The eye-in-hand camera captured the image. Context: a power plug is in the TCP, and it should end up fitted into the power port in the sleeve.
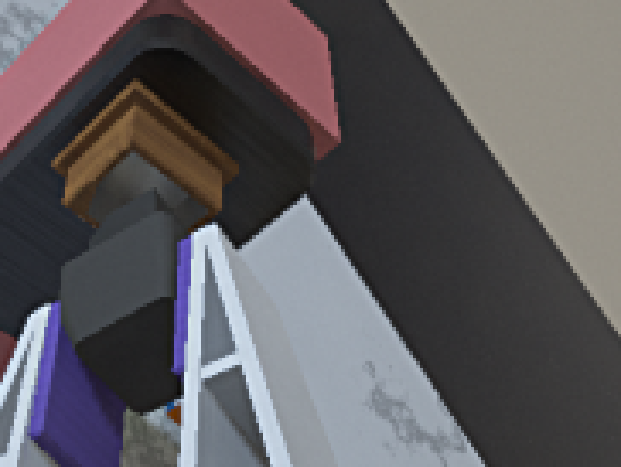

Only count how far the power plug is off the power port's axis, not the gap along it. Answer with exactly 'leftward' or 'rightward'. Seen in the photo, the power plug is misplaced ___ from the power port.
rightward
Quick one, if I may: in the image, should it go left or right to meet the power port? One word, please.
left
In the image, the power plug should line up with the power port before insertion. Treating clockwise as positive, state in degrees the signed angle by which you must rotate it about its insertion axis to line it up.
-14.9°
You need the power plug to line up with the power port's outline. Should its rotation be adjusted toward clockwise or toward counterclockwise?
It should be adjusted toward counterclockwise.
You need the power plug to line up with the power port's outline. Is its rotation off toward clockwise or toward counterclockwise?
It's off toward clockwise.
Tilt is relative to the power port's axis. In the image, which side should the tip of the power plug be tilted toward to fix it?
Right
